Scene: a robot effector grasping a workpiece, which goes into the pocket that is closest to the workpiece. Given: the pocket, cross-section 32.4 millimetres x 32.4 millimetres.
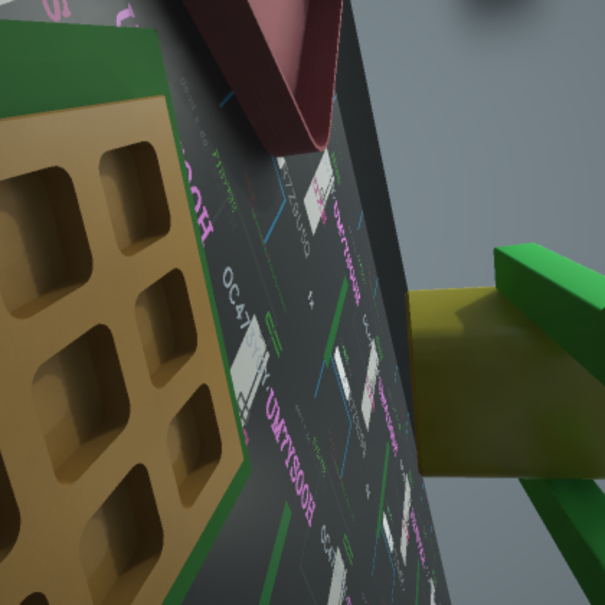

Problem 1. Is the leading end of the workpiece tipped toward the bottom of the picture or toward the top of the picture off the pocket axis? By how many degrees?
down, 1°
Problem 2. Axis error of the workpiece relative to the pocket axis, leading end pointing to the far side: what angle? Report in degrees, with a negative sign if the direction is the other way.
-8
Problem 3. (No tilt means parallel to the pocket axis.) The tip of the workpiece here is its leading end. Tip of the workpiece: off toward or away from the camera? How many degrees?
Toward, 8°
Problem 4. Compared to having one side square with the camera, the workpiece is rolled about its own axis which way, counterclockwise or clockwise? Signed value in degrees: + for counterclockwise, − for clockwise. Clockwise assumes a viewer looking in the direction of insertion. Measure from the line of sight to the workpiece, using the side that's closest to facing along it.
28
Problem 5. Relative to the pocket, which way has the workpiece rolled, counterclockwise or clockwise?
clockwise
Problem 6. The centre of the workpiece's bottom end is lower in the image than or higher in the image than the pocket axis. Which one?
higher
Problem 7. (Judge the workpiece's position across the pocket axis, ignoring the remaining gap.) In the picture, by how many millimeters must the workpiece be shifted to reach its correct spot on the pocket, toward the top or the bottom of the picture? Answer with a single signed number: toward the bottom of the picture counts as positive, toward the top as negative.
+5.6 mm
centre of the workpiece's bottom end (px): (411, 376)
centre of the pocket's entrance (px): (86, 399)
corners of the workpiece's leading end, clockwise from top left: (404, 288), (413, 403), (419, 482), (408, 341)
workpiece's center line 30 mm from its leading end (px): (561, 373)
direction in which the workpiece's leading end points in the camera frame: [-0.98, 0.08, 0.19]
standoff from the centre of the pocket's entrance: 8.41 cm
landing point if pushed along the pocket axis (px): (88, 377)
